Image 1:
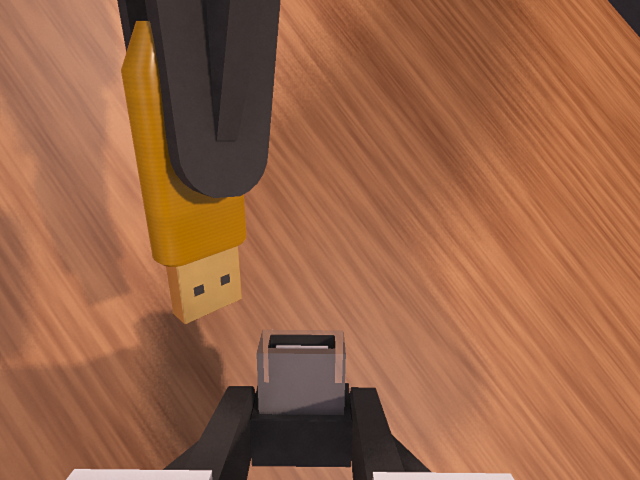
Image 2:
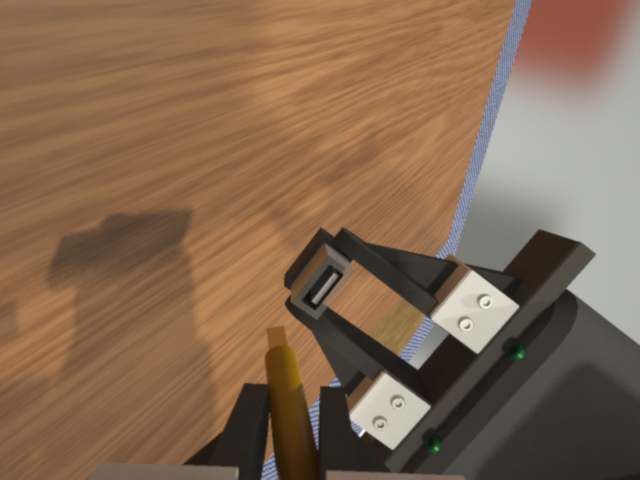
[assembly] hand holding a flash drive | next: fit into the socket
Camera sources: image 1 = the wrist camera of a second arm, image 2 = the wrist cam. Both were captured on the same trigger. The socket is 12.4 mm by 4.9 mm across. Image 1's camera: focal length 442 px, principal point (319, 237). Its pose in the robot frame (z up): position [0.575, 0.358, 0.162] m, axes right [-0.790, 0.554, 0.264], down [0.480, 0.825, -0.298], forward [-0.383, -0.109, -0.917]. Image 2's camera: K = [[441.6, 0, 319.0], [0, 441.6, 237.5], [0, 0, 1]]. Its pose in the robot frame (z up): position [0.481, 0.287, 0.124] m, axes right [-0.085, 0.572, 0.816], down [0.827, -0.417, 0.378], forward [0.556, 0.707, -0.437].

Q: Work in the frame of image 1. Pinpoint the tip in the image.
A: (208, 306)
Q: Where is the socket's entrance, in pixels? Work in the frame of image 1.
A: (302, 341)
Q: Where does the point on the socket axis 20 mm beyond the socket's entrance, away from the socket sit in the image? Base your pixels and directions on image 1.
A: (301, 239)
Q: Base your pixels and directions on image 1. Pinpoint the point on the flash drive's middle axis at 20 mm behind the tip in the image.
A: (197, 205)
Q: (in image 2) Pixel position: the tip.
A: (278, 347)
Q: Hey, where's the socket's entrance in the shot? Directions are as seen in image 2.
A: (322, 287)
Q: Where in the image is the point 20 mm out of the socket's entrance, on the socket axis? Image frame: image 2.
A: (329, 320)
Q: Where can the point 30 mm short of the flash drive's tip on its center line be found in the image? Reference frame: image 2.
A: (292, 434)
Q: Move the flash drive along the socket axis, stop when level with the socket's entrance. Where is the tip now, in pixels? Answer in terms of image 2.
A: (279, 335)
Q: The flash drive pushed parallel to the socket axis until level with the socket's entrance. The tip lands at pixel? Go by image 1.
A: (210, 337)
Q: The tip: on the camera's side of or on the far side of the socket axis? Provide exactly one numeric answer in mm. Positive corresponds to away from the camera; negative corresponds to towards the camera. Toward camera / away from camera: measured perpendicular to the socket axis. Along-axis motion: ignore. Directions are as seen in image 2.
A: 12.6
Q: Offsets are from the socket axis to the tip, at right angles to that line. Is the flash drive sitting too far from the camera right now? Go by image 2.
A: Yes
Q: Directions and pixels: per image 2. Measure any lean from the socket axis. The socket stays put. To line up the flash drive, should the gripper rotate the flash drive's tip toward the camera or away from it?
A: Rotate the tip 4.8° away from the camera.
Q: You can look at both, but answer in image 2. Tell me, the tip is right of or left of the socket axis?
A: left
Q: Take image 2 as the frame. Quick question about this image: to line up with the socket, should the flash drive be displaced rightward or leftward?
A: It should be displaced rightward.
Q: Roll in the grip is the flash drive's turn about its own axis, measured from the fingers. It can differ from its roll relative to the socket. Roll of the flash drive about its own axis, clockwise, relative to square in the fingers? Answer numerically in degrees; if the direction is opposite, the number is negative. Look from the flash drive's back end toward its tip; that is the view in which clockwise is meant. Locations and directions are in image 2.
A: -8.9
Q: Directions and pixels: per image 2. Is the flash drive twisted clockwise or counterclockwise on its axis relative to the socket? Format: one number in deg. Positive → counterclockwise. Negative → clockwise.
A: 44.1
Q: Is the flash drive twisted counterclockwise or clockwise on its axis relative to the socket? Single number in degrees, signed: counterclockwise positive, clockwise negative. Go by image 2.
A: 44.1
